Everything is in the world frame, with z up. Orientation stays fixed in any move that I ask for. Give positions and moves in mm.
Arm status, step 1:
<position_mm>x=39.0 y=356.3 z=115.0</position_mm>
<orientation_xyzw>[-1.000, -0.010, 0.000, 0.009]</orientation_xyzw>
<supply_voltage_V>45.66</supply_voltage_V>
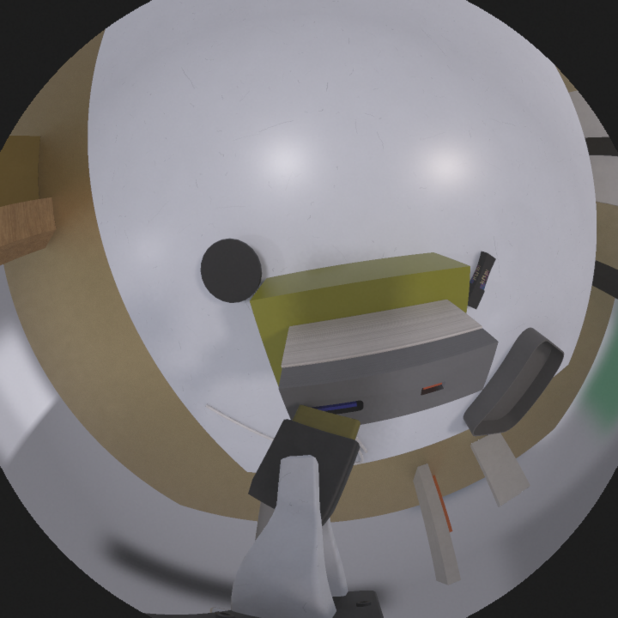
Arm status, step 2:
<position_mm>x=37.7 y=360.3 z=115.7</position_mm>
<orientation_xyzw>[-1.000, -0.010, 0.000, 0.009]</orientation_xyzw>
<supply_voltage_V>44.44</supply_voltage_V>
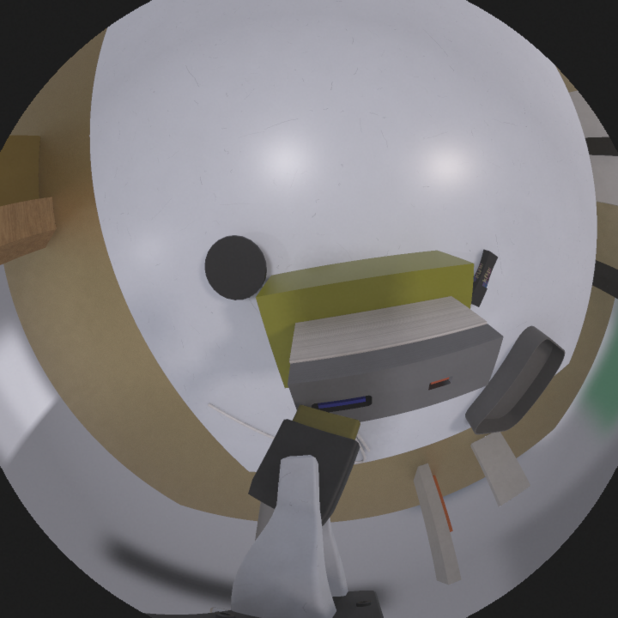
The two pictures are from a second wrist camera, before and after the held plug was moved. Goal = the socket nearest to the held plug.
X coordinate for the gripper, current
37.7

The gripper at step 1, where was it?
x=39.0 y=356.3 z=115.0
